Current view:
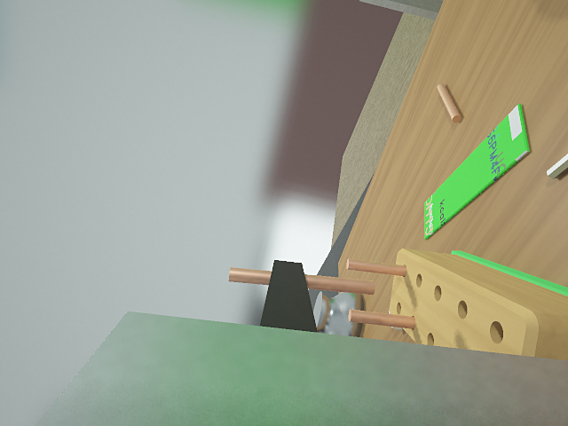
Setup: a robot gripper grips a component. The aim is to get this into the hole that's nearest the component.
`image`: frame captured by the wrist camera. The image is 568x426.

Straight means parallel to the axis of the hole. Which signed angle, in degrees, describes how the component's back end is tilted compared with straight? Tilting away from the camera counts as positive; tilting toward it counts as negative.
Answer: -4°
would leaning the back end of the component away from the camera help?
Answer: yes
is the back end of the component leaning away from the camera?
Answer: no
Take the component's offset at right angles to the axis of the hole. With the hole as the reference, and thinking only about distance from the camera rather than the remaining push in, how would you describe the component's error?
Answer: Closer to the camera than the target
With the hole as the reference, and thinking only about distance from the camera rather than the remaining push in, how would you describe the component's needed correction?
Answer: Further from the camera
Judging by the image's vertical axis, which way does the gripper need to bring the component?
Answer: Up
